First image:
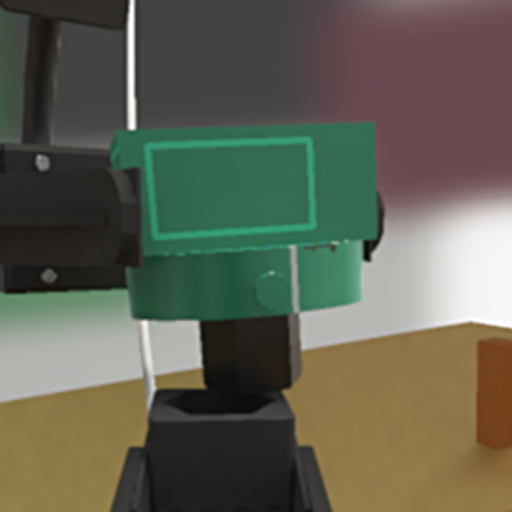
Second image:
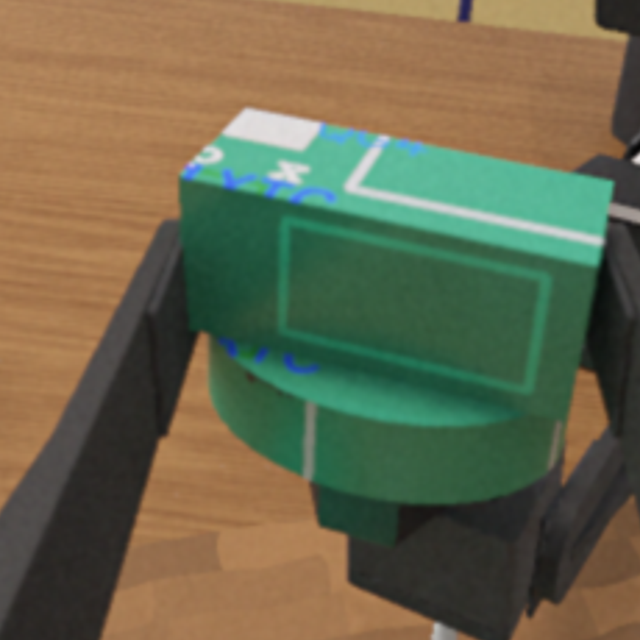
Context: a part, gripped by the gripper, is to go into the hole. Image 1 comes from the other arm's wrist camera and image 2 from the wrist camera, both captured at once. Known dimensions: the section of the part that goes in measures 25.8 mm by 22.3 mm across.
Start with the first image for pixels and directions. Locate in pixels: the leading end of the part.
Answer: [253, 383]

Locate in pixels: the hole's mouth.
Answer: [219, 401]

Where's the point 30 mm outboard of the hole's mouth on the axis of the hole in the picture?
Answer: [218, 270]

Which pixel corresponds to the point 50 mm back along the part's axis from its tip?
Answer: [241, 177]

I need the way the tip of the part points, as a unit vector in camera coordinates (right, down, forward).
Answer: [0.06, 0.98, 0.21]

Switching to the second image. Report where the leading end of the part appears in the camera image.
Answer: [376, 488]

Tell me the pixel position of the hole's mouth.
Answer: [460, 455]

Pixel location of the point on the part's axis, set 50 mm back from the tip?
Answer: [398, 237]

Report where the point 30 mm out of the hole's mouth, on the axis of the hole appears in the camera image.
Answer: [468, 314]

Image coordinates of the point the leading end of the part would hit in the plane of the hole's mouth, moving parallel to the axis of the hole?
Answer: [376, 492]

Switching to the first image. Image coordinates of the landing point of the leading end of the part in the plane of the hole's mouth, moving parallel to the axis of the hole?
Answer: [253, 386]

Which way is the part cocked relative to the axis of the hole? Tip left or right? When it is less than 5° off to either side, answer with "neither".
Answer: neither

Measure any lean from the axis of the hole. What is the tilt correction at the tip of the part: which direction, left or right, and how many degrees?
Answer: Left, 3°

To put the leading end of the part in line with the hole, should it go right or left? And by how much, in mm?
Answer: left, 8.2 mm

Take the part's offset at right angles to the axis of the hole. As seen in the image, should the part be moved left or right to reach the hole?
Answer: Left

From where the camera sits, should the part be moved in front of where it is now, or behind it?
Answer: in front

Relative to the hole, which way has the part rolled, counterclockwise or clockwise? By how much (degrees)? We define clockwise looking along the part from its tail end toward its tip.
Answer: counterclockwise, 11°

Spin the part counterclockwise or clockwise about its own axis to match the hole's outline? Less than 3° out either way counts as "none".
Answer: clockwise

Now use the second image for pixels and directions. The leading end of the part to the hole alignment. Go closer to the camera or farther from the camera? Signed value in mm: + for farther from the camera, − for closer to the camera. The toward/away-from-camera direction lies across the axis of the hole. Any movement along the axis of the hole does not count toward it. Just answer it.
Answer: +9.3

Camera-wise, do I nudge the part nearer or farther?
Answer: farther
